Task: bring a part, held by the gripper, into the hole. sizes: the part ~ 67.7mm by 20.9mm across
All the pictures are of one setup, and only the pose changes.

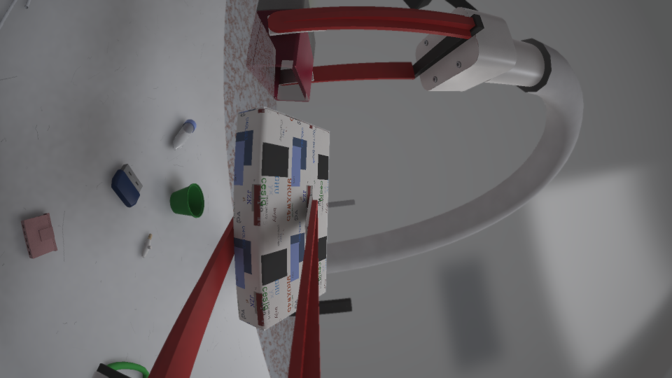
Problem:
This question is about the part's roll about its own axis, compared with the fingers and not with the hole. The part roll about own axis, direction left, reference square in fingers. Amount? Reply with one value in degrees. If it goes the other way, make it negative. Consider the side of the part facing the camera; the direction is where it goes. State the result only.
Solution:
27
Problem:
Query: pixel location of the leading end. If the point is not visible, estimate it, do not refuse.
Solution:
[289, 122]
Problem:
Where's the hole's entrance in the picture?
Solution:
[283, 86]

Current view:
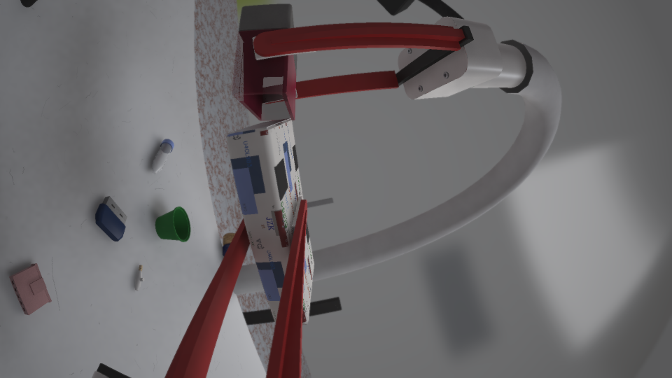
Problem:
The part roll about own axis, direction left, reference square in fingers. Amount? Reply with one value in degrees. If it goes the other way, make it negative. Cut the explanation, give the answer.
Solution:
-1
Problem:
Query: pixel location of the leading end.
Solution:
[264, 124]
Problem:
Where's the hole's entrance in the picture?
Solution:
[269, 109]

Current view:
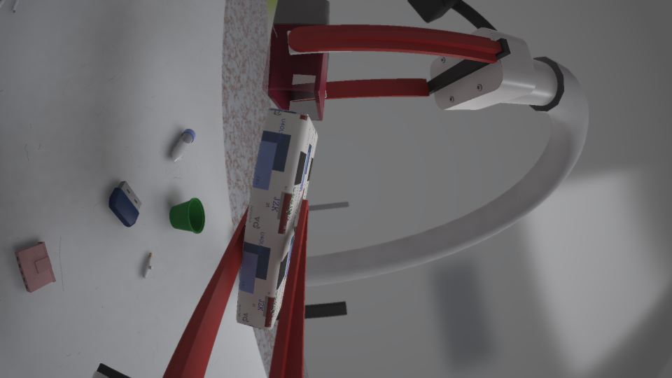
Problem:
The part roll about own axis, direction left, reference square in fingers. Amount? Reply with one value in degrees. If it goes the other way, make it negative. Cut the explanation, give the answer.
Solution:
0
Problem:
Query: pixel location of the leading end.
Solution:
[297, 123]
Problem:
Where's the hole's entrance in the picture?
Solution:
[298, 107]

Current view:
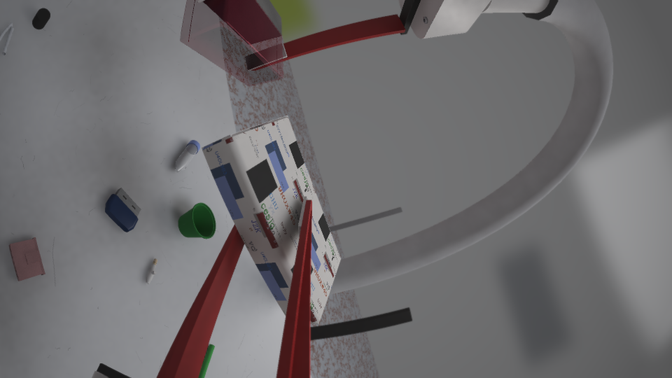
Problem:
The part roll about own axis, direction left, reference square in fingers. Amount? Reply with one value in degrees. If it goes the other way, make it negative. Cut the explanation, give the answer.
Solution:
13
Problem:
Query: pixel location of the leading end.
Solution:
[250, 128]
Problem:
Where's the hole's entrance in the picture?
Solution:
[239, 61]
